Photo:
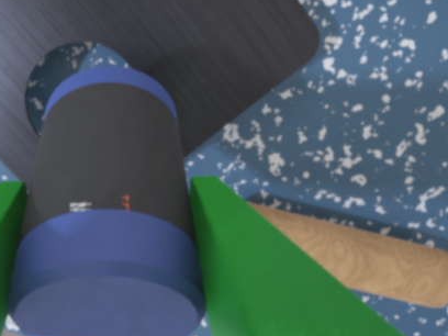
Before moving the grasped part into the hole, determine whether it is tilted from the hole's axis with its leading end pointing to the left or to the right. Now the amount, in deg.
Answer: Left, 1°
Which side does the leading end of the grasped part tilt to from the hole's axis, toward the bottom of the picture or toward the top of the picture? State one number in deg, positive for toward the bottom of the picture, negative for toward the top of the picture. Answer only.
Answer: -26
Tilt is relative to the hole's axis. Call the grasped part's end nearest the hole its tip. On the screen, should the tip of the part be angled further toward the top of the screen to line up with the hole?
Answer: No
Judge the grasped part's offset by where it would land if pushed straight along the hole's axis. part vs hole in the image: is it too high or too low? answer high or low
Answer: high
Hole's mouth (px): [83, 103]
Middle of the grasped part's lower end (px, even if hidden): [110, 119]
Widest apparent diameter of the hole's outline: 119 px
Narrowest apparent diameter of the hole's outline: 115 px
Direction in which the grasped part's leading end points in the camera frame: [0.01, -0.71, 0.70]
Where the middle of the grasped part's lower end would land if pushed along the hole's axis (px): [114, 100]
